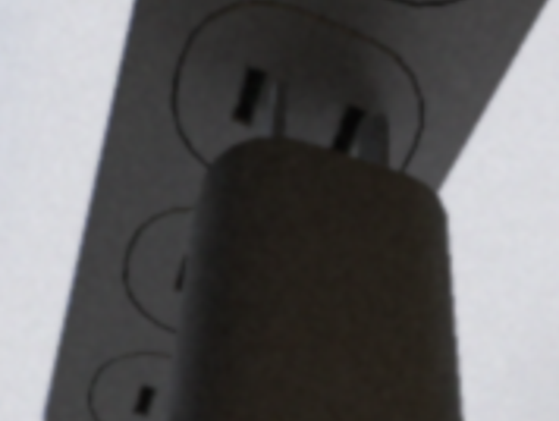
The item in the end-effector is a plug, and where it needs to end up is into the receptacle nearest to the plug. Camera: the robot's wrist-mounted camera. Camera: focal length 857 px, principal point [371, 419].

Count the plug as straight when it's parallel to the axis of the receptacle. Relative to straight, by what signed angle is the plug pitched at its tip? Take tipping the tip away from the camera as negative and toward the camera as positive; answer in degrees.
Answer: +9°

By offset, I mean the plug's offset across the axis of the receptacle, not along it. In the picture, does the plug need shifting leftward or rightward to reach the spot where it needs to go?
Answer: It needs shifting leftward.

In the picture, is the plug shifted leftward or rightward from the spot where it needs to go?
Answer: It's shifted rightward.

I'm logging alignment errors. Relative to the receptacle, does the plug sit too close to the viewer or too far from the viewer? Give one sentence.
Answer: It sits too close to the viewer.

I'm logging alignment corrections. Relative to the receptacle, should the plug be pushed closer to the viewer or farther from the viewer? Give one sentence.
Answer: It should be pushed farther from the viewer.
